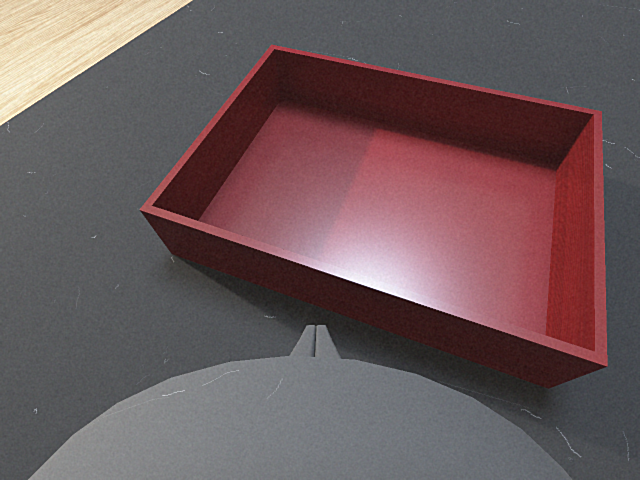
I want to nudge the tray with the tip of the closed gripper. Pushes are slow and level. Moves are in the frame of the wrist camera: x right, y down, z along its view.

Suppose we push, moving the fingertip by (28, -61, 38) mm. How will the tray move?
It slides along with almost no turn.
